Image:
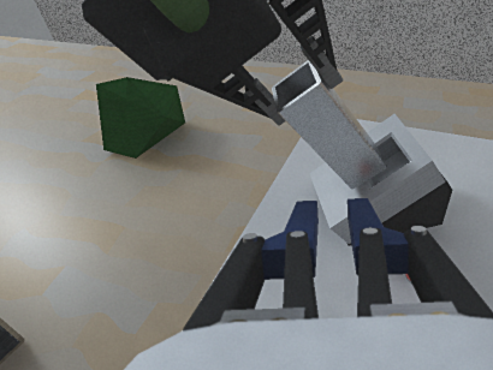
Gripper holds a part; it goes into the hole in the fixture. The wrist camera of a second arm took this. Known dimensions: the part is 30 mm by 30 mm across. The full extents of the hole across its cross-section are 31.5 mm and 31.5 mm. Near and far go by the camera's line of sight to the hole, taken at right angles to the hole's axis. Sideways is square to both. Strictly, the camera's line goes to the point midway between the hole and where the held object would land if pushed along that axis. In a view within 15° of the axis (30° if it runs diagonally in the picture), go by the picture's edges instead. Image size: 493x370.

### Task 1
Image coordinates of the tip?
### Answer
[362, 165]

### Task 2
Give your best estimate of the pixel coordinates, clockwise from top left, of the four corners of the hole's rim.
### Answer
[355, 158], [390, 134], [408, 160], [370, 185]

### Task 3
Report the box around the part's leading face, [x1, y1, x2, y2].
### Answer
[340, 141, 387, 190]

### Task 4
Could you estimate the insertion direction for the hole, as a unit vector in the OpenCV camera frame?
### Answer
[0.54, 0.55, 0.64]

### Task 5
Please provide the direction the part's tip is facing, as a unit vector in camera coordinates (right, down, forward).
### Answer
[0.54, 0.55, 0.64]

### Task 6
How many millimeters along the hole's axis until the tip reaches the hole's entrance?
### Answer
5.6 mm

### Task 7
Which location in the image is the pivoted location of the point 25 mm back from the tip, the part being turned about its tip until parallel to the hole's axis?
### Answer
[345, 145]

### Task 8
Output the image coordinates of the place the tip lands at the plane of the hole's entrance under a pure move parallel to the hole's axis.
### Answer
[366, 169]

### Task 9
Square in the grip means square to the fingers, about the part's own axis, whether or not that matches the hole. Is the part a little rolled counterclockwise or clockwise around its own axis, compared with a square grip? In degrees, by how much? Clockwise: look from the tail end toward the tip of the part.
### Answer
0°

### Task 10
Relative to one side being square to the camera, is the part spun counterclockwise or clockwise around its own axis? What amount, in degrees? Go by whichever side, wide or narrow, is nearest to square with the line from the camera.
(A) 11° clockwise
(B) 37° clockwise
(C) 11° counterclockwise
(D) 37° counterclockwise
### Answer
A
